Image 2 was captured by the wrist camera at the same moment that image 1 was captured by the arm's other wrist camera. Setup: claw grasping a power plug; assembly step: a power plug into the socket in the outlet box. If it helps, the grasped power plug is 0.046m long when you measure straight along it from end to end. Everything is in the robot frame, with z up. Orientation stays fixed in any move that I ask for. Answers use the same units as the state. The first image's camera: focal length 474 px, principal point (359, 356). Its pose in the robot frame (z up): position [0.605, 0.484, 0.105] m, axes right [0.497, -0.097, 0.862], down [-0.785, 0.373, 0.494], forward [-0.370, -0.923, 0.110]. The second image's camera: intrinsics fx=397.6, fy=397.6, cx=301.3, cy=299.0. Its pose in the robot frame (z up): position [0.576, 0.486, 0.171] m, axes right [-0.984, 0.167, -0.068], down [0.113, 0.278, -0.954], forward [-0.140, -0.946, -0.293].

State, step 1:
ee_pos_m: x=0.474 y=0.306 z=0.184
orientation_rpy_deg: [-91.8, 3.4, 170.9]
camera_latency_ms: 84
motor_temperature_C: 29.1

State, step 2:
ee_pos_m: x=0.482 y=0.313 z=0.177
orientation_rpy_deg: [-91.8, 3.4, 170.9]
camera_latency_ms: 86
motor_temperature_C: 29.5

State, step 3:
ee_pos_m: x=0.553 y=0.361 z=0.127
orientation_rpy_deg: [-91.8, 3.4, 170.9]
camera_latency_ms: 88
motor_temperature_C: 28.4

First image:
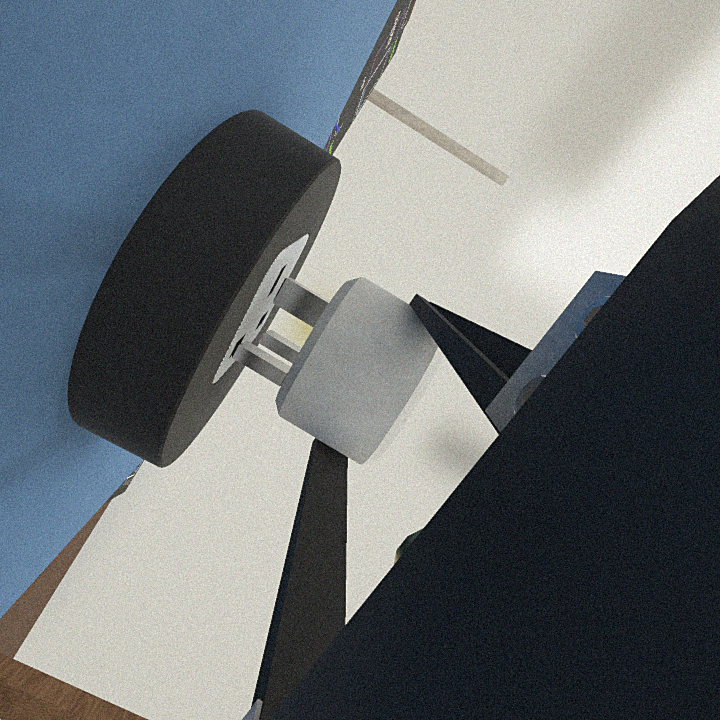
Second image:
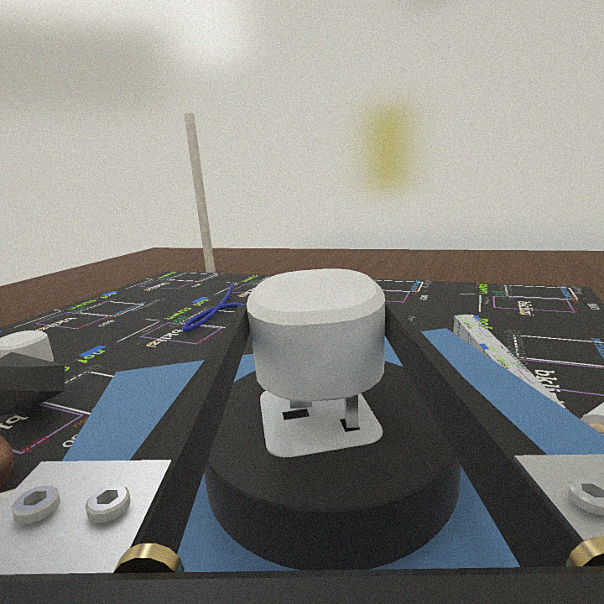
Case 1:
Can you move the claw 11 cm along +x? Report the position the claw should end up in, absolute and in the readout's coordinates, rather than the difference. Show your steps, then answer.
Now at x=0.553 y=0.361 z=0.127
Move by x=0.110 y=0.000 z=0.000
x: 0.553 + 0.110 = 0.663
y: 0.361 + 0.000 = 0.361
z: 0.127 + 0.000 = 0.127
So: x=0.663 y=0.361 z=0.127
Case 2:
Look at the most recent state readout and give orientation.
[-91.8, 3.4, 170.9]
